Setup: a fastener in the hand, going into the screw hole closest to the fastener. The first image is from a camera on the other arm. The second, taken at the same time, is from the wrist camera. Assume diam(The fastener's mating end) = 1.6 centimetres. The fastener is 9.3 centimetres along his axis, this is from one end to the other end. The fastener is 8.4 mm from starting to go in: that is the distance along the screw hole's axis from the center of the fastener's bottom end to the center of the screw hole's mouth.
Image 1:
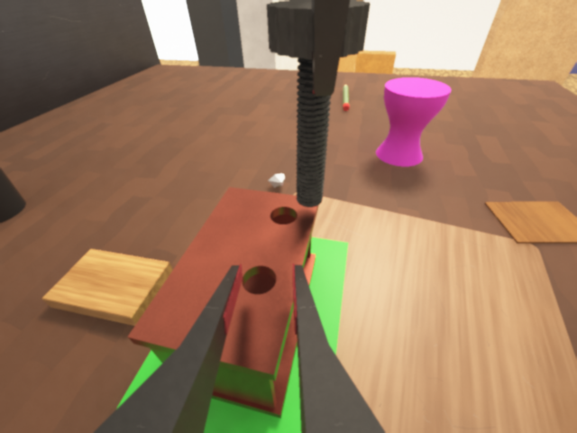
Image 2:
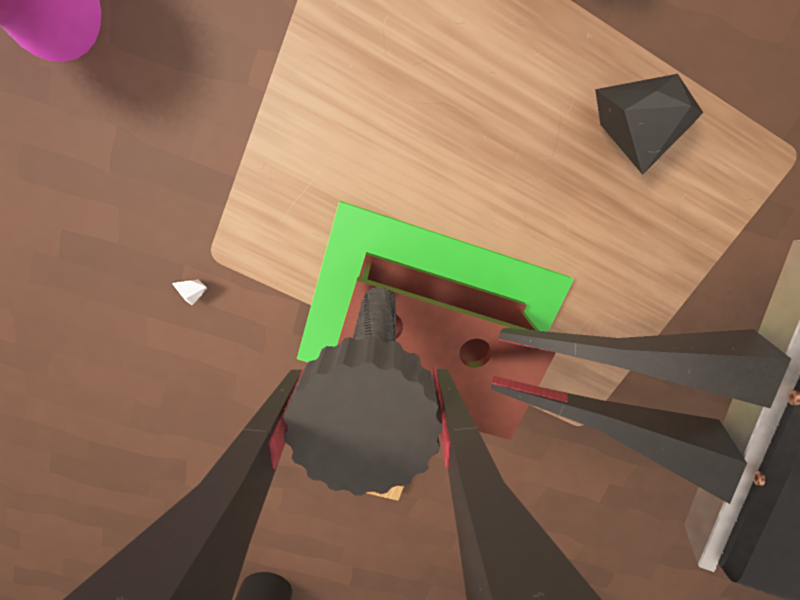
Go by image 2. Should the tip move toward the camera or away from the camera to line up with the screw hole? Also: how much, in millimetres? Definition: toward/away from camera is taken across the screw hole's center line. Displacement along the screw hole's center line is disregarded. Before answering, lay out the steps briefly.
Image 2: tip at (379, 302), screw hole at (386, 326)
Image 1: tip at (309, 199), screw hole at (283, 215)
Let g be the gap along the axis, d the offset away from image 2's camera, and s the offset to the right in image 2
s ≈ -4.6 mm
In image 2 it looks -10.9 mm out along the axis: 0.4 g + 0.92 d + 0.03 s = -10.9
In image 1 it looks 8.6 mm out along the axis: 0.75 g + 0.05 d - 0.66 s = 8.6
Solving: g = 8.4 mm, d = -15.4 mm
=> 15.4 mm away
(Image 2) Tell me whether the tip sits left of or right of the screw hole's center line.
left
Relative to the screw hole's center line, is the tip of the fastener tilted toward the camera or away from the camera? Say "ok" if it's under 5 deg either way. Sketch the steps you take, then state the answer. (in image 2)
Tip at (379, 302)
50 mm back along its center line: (373, 351)
If it were straight, that would be at (372, 352)
The difference has a component of 1.0 px toward the camera
At about 2.6 px/mm, that's 1.0 / 2.6 = 0.4 mm
Its rear end leans asin(0.4 / 50) = 0° that way
=> ok
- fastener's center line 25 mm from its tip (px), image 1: (311, 163)
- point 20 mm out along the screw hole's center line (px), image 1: (282, 188)
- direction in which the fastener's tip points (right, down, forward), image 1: [0.02, 0.74, 0.67]
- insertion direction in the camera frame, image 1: [0.02, 0.75, 0.67]
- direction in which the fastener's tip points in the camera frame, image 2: [-0.01, -0.33, 0.94]
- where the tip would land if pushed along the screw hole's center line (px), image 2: (379, 296)
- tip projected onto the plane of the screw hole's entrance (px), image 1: (309, 210)
